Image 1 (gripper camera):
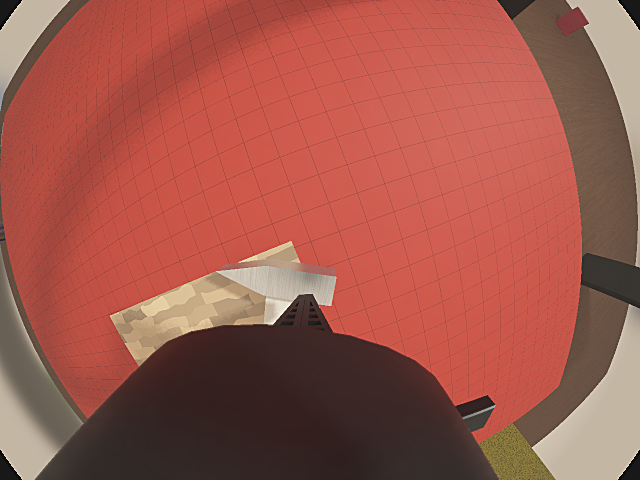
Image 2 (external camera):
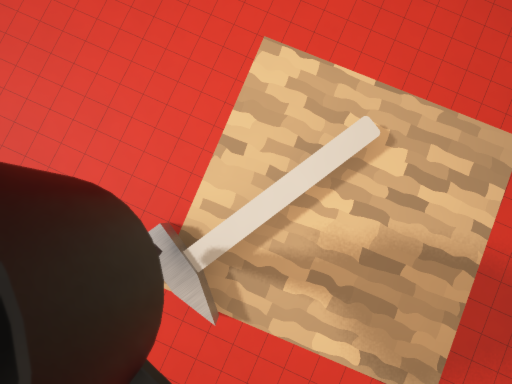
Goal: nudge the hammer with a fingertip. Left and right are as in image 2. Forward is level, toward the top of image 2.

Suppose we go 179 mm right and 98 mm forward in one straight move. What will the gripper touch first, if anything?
Nothing
